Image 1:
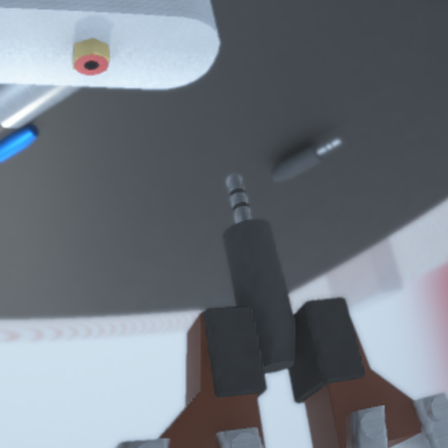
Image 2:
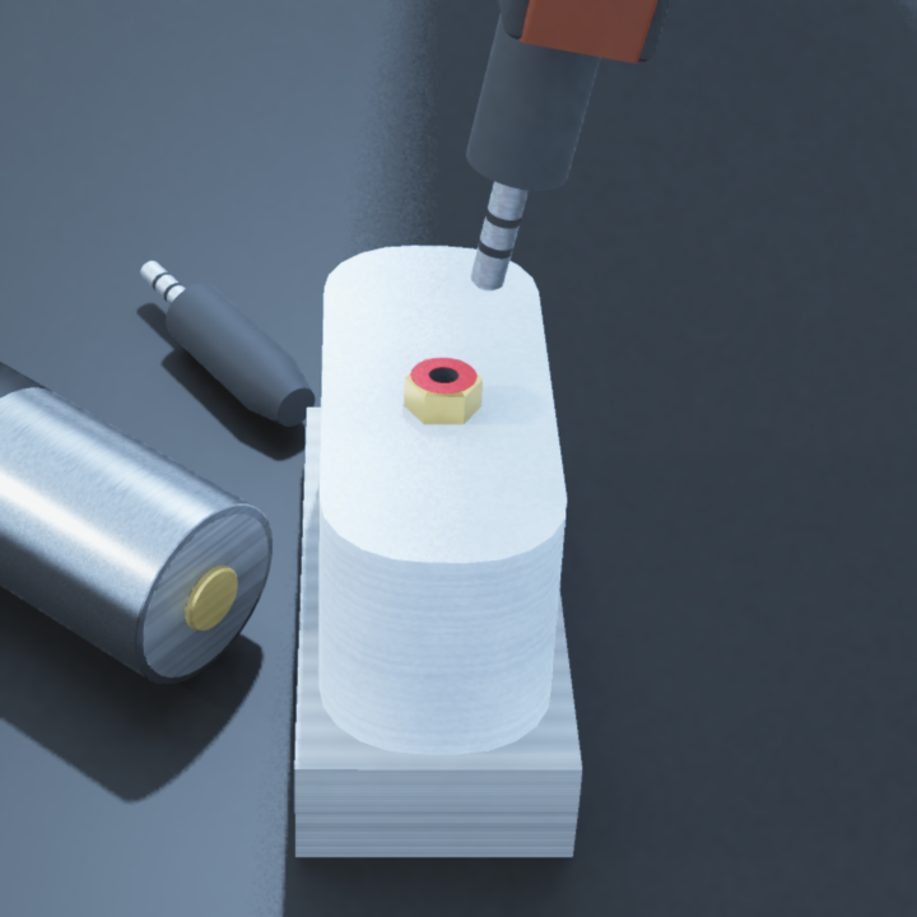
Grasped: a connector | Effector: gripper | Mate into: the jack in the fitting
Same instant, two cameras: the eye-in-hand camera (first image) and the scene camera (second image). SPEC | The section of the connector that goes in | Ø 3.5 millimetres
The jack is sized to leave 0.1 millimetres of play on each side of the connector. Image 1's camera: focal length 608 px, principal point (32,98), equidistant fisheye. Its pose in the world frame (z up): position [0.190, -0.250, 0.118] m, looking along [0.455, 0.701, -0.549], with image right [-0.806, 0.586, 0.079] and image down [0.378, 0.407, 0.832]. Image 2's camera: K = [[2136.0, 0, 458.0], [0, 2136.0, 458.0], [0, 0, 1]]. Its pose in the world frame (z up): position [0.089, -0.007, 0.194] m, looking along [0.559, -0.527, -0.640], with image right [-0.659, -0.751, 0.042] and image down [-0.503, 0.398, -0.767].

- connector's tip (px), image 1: (233,177)
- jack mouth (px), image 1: (91,65)
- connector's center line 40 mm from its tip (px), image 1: (273,353)
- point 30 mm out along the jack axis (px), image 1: (97,181)
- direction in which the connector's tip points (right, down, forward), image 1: [-0.01, -0.72, 0.69]
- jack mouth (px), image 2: (443,375)
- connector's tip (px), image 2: (485,284)
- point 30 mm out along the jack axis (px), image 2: (453,152)
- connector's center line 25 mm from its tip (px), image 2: (543,63)
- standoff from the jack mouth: 29.8 mm
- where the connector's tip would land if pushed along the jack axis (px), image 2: (473,518)
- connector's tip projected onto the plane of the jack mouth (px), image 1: (212,65)
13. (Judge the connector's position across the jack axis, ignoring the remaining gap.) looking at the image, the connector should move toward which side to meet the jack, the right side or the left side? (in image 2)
the left side
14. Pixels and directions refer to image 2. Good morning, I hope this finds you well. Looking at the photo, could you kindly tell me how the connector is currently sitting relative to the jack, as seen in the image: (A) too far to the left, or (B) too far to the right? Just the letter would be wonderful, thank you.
B
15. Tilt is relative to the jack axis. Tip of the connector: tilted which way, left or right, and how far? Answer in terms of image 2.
10° to the left
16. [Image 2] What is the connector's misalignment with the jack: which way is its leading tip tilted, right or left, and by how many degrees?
Left, 10 degrees
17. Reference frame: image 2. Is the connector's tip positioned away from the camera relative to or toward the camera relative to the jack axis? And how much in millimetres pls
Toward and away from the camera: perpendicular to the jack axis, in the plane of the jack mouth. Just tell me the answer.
toward, 29.0 mm
